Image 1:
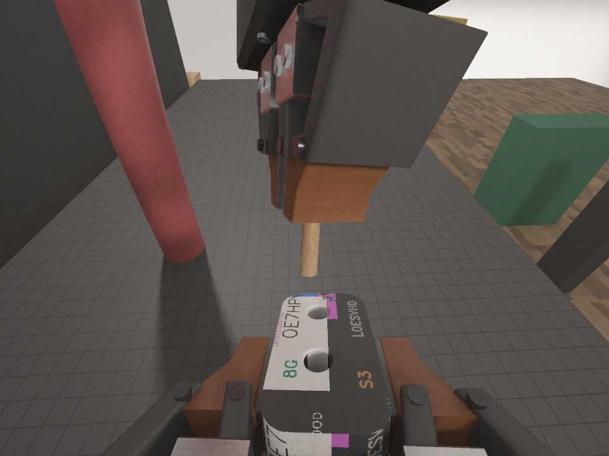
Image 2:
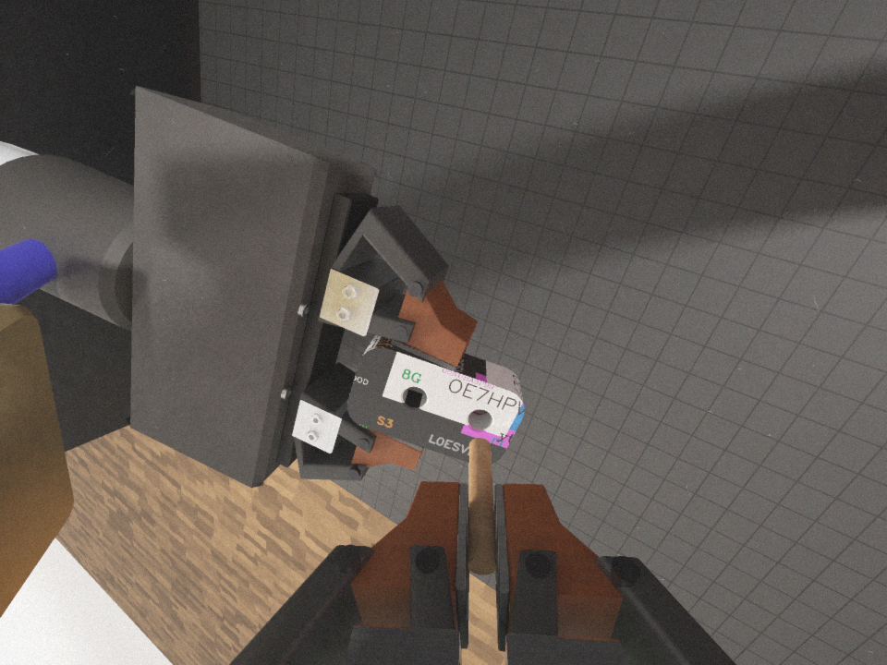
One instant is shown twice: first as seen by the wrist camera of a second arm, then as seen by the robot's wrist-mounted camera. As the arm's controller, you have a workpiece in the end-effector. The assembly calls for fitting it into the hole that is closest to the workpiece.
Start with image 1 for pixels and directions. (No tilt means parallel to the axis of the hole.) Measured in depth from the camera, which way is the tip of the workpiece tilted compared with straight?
Toward the camera
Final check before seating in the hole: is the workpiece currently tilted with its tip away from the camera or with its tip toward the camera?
It is tilted with its tip 2° toward the camera.
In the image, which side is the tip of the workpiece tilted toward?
Left
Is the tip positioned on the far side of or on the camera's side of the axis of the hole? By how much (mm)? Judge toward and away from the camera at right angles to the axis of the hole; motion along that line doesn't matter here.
camera's side, 1.3 mm
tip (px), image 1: (308, 273)
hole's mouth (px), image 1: (318, 311)
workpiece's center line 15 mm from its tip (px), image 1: (310, 233)
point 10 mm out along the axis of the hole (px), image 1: (317, 288)
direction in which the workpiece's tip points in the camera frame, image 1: [-0.05, 0.96, 0.28]
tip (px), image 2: (479, 445)
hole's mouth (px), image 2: (480, 420)
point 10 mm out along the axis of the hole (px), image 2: (480, 439)
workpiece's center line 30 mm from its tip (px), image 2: (481, 541)
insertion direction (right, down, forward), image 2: [0.08, -0.39, 0.92]
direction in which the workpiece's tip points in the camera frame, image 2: [0.07, -0.47, 0.88]
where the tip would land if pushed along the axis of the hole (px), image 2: (479, 411)
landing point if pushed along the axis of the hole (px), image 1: (309, 313)
